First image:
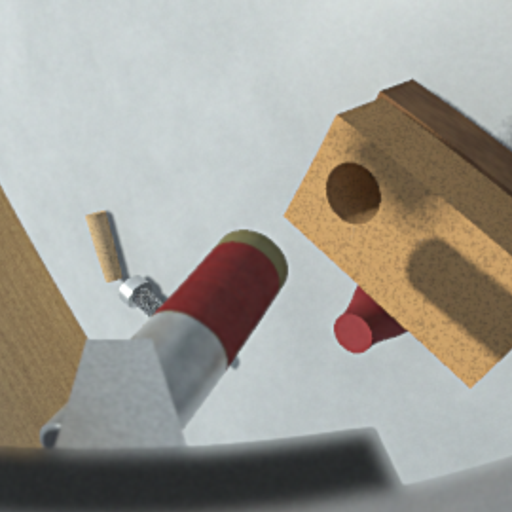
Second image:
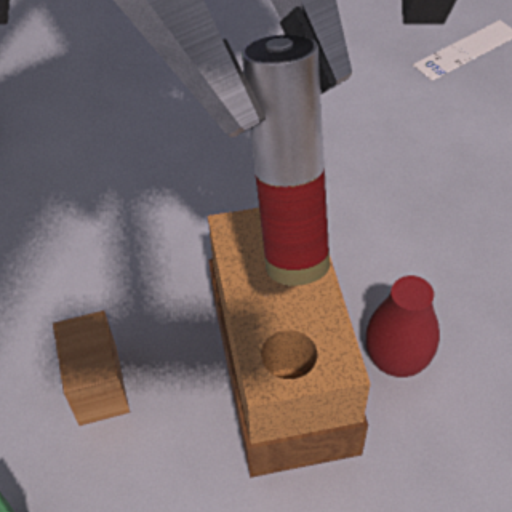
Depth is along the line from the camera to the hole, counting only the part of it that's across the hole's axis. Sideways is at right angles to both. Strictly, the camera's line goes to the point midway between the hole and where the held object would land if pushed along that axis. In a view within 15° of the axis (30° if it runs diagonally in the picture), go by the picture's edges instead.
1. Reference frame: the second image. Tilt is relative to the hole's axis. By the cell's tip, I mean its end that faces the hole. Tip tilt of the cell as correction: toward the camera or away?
As correction, the tip should be tilted 17.1° away from the camera.
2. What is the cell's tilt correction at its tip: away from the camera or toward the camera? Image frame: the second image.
The tip needs 17.1° away from the camera.
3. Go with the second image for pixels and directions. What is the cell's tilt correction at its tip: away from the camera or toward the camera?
The tip needs 17.1° away from the camera.
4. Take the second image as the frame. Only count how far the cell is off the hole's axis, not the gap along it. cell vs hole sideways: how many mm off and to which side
2.1 mm, right
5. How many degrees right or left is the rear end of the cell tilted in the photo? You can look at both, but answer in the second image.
5.1° left.
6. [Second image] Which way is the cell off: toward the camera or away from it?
Away from the camera, 2.3 mm.
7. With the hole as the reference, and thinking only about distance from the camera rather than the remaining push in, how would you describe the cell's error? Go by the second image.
Further from the camera than the target
